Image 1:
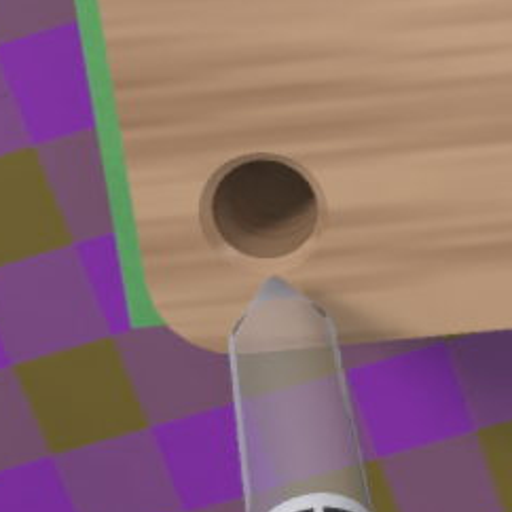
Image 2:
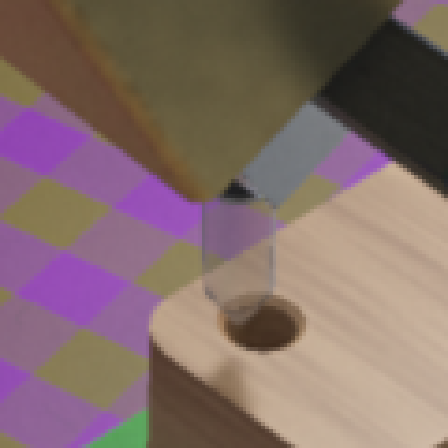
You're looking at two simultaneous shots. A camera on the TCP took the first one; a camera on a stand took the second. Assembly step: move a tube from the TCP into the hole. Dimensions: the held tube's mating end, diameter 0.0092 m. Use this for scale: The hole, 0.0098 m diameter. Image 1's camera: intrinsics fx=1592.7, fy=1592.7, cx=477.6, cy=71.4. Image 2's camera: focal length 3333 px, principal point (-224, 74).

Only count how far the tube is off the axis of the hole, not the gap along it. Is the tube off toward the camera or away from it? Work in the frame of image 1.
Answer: away
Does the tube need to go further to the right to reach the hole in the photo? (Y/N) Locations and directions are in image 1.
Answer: N
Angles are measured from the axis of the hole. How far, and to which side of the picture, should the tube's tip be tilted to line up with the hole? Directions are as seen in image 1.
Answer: 13.8° to the right
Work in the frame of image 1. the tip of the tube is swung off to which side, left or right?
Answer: left
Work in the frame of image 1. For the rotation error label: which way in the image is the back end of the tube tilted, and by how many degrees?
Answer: Right, 13.8°
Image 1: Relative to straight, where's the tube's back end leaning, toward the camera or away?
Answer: It's leaning away from the camera.
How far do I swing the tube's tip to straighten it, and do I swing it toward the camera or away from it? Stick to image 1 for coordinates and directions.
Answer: 8.1°, away from the camera
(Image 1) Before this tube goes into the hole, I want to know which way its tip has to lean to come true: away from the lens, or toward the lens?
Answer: Away from the lens
